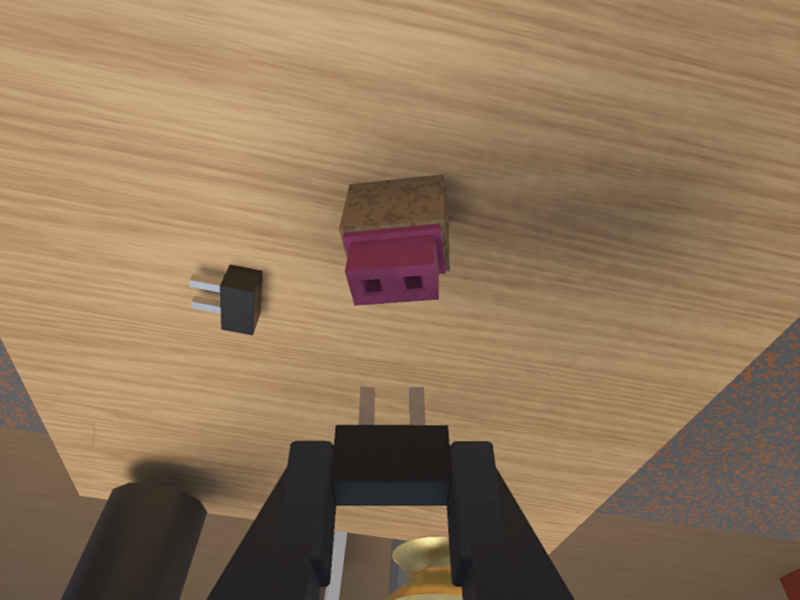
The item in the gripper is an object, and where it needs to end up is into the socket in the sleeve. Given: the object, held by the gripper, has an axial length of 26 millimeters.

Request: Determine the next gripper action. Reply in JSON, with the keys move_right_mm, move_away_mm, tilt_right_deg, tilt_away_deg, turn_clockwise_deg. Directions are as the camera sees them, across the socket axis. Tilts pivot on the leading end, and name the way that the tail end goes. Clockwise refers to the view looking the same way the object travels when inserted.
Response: {"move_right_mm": -2.3, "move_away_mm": -3.3, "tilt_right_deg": -4, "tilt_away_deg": -3, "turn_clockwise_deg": -10}

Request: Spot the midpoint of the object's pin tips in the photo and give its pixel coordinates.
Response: (392, 390)

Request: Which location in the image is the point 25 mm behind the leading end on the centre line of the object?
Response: (391, 489)

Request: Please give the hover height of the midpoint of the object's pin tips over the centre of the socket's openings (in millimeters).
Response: 35.0 mm

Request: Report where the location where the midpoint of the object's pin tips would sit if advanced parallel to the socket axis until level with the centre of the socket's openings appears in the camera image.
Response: (399, 294)
